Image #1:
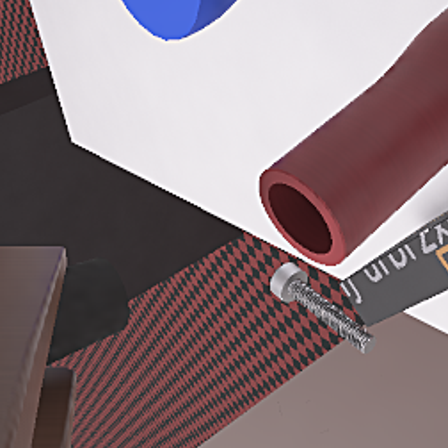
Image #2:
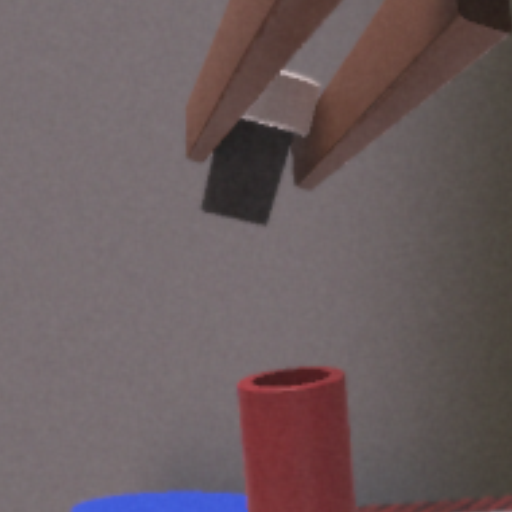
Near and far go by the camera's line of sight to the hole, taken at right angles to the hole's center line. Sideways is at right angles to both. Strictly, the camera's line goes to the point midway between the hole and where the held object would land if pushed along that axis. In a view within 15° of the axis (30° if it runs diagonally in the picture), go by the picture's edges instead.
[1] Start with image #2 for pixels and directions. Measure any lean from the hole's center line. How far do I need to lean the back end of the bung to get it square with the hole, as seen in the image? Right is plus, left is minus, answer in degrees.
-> -19°

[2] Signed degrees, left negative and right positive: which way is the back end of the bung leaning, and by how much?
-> +19°

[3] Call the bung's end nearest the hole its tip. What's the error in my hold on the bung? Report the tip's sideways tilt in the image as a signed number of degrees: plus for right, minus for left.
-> -19°

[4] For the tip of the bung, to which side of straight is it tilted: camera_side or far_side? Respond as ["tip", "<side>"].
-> ["tip", "camera_side"]

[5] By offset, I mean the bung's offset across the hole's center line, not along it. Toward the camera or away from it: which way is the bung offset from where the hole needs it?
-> Away

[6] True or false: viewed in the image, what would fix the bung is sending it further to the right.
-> True
